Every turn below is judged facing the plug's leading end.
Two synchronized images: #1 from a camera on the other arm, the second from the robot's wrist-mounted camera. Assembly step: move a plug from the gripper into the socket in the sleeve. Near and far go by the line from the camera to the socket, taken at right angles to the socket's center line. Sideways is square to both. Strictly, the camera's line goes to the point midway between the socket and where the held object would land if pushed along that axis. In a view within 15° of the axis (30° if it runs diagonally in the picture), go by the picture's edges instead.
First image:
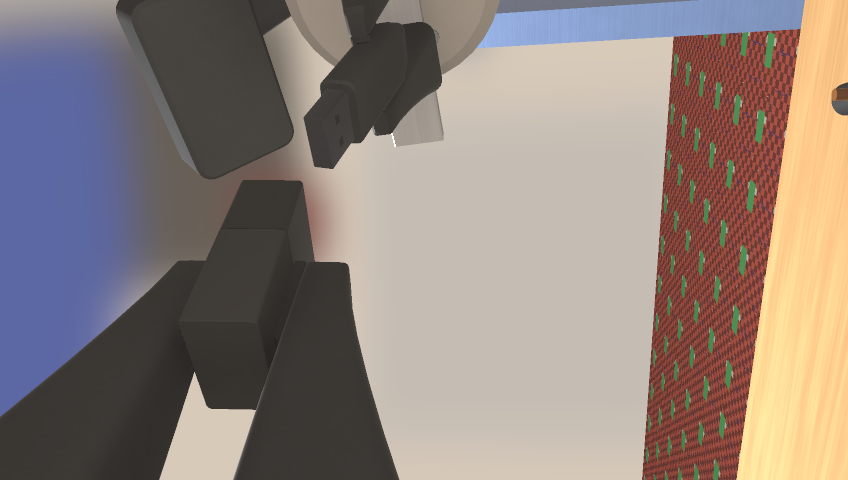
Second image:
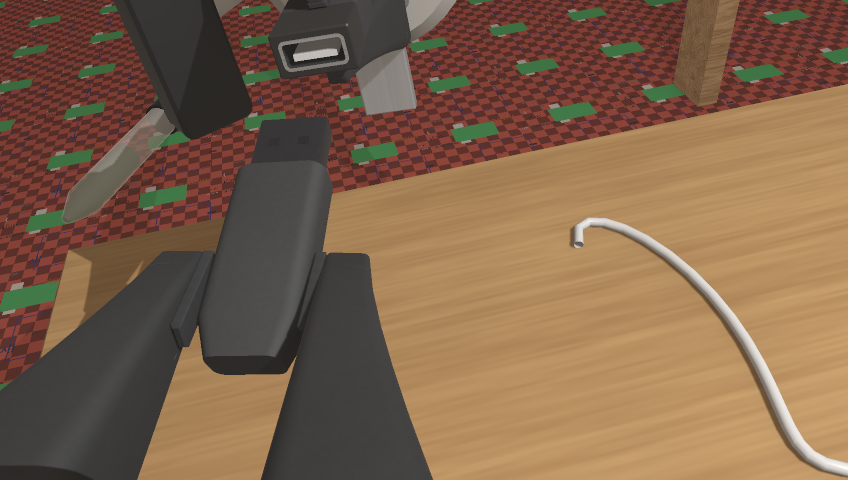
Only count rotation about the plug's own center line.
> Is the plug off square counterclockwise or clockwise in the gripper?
clockwise
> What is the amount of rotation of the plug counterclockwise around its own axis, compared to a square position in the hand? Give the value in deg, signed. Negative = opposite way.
-6
